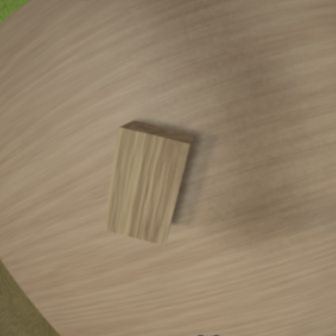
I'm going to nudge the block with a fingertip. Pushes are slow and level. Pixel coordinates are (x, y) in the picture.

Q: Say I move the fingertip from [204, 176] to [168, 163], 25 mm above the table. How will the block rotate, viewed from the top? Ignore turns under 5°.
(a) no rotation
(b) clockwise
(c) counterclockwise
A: c
